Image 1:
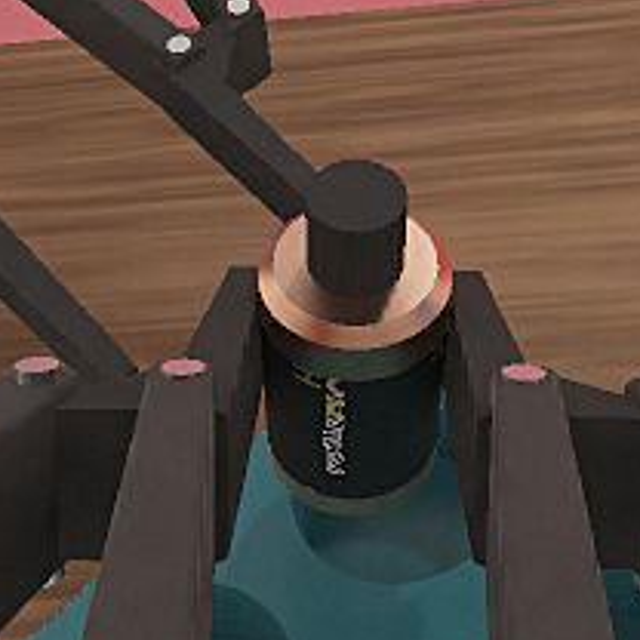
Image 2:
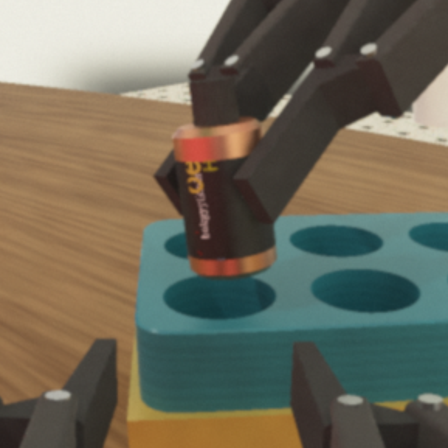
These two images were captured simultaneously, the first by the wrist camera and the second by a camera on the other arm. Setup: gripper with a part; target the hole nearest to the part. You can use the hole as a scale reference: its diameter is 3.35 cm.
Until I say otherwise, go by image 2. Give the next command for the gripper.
Tilt the part's top 6° right and 5° toward the camera, pivoting on its bottom. Shift the part 4 mm left and 4 mm away from the camera. Then push it straight in.
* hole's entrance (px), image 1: x=398, y=481
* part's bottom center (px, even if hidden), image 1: x=352, y=447
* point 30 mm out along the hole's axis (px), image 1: x=374, y=362
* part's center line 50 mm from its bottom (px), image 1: x=356, y=214
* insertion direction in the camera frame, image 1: [0.13, 0.73, 0.67]
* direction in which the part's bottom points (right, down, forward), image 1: [-0.01, 0.74, 0.67]
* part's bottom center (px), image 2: x=234, y=268
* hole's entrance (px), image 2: x=219, y=295
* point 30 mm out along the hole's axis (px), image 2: x=218, y=196
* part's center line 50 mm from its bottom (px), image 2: x=212, y=92
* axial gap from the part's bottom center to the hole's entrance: 10 mm
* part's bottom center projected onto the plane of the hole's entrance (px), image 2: x=234, y=300
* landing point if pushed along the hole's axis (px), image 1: x=360, y=484
